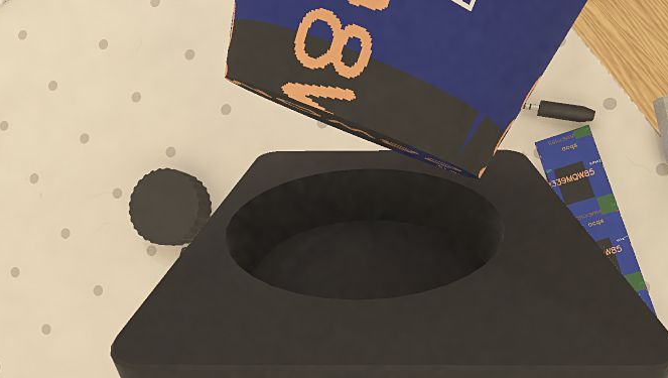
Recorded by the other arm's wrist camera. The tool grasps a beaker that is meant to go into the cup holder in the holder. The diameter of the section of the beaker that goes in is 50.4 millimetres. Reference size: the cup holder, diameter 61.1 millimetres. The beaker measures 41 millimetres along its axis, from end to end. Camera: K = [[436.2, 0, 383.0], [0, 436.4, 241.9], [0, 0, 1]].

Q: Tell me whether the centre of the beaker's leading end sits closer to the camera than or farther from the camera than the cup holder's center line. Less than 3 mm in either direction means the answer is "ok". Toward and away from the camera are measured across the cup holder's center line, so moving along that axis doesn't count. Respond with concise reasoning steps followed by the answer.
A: Leading end at (356, 131), cup holder at (365, 216)
Gap along the axis ≈ 20.7 mm
Pushed straight in, it lands at (360, 226)
Its miss has a component of 9.2 px closer to the camera
Scale that way ≈ 2.07 px/mm
Offset = 9.2 / 2.07 = 4.4 mm
Final answer: Closer
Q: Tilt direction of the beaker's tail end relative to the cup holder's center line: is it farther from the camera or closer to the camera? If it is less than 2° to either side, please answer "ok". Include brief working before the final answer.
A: If it were straight, the beaker would be seen about 74° from end-on
It's seen about 92° from end-on
Its tail end leans 92 - 74 = 18° farther from the camera, so its leading end points closer to the camera
Final answer: Farther
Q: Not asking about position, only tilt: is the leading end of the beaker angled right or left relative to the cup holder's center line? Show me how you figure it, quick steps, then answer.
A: Leading end at (356, 131)
20 mm back along its center line: (394, 28)
If it were straight, that would be at (352, 15)
The difference has a component of 43.3 px right
At about 5.6 px/mm, that's 43.3 / 5.6 = 7.7 mm
Its tail end leans asin(7.7 / 20) = 23° that way, so its leading end points left
Final answer: Left
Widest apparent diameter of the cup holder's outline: 278 px
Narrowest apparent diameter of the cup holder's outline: 130 px
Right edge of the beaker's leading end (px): (474, 178)
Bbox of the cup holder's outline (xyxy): [225, 169, 503, 298]
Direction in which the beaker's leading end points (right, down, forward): [-0.36, 0.92, 0.17]
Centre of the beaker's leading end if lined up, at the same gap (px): (362, 125)
